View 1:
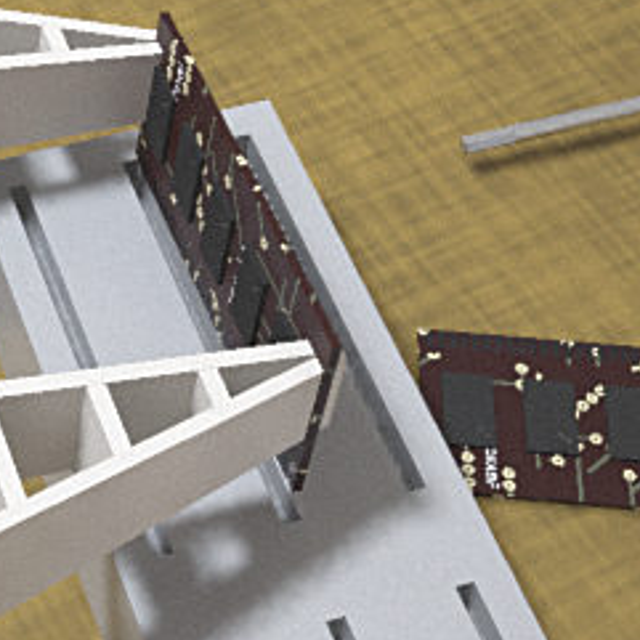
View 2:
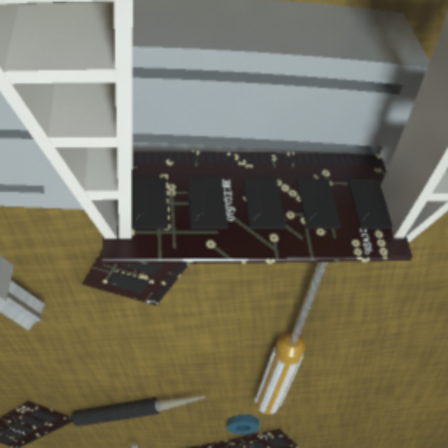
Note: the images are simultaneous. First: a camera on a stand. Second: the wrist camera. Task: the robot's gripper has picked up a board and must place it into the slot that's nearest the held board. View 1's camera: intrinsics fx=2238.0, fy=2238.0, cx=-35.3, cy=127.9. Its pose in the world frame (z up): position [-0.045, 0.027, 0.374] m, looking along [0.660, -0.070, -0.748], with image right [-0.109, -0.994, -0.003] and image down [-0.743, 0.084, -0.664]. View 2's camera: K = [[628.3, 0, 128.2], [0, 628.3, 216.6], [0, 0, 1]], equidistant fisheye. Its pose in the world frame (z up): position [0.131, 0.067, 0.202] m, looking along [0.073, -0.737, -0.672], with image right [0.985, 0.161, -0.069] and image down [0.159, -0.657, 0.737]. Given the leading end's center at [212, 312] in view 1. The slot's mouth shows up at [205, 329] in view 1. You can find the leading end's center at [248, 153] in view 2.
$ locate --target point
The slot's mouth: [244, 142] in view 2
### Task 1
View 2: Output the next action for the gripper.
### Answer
Tilt the board's tail end 2.7° to the left and 6.3° nearer to the camera, pivoting on its leading end. Move the board 0.7 mm to the left and 1.5 mm nearer to the camera. Then guide it straight in.
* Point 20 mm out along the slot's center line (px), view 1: [215, 253]
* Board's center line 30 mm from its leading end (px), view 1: [240, 182]
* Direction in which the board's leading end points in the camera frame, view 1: [-0.07, 0.73, 0.68]
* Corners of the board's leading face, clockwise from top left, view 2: [111, 150], [375, 154], [374, 158], [111, 154]
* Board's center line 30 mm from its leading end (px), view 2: [263, 248]
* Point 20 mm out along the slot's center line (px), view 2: [249, 196]
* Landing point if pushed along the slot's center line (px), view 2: [247, 146]
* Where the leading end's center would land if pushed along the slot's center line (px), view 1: [211, 323]
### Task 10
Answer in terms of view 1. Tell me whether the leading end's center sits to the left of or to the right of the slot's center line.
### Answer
Right
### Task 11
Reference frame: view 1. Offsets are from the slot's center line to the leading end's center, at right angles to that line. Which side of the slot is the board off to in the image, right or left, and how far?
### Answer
Right, 0.7 mm
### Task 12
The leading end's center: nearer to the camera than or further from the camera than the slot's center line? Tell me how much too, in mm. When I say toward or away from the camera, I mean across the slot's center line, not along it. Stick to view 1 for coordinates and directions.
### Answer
Further, 1.5 mm
